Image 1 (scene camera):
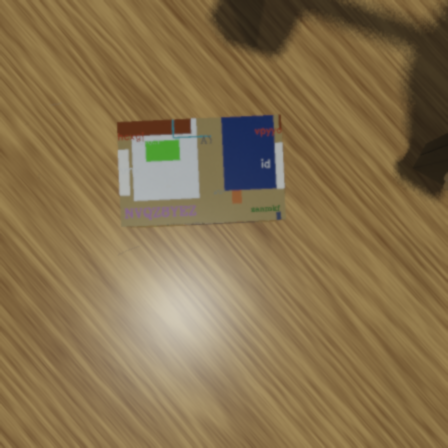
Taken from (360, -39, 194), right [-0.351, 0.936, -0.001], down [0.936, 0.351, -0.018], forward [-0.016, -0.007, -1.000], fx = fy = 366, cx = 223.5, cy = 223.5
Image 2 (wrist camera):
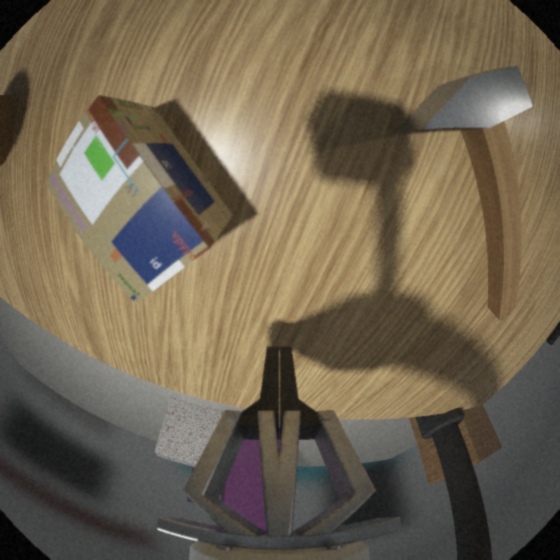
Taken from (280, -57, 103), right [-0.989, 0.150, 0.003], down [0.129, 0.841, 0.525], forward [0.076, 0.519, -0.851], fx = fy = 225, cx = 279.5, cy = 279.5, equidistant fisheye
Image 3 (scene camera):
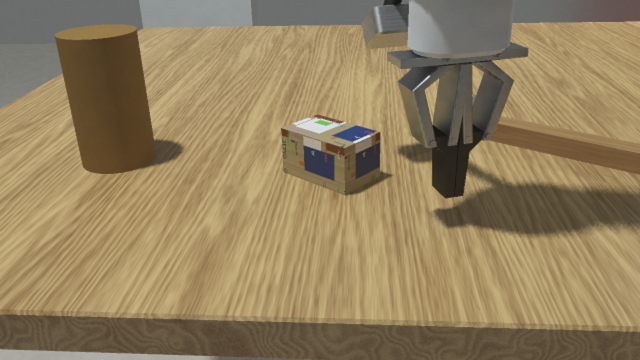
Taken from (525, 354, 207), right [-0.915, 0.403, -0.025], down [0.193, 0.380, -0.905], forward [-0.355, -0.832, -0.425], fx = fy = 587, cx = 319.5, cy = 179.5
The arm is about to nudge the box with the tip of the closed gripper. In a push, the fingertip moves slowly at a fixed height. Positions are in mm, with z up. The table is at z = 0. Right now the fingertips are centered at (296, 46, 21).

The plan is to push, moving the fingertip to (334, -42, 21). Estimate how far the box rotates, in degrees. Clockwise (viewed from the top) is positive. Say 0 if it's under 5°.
0

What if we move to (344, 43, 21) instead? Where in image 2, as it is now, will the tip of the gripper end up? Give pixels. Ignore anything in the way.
(200, 359)

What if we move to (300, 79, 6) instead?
(280, 370)

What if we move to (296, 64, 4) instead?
(283, 355)
